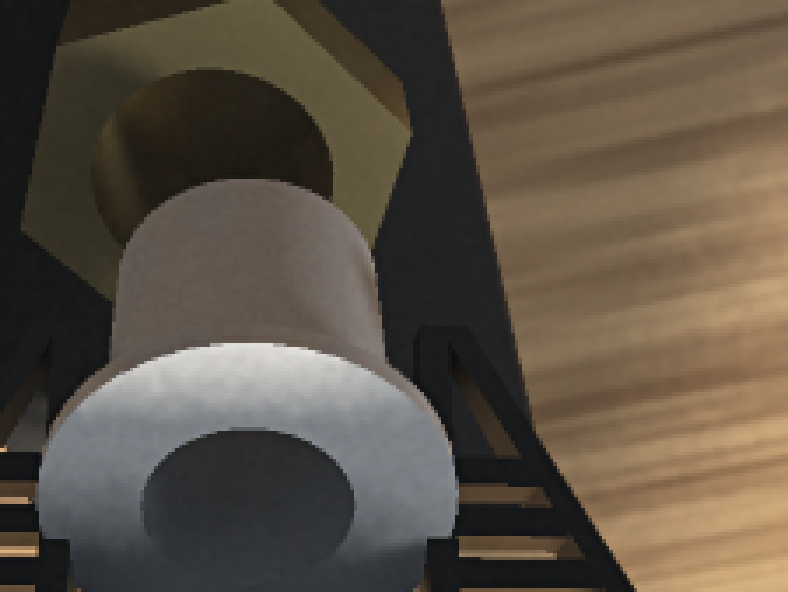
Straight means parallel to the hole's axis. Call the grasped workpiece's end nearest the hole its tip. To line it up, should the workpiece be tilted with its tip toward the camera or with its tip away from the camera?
Tilt it 4.2° with its tip away from the camera.
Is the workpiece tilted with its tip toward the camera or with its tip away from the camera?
It's tilted 4.2° with its tip toward the camera.
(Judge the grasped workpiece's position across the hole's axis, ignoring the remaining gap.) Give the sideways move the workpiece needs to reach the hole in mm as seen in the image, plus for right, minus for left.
-3.3 mm
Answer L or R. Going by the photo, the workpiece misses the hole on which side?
R
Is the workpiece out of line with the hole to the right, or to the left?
right
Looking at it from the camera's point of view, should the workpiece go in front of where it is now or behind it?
front
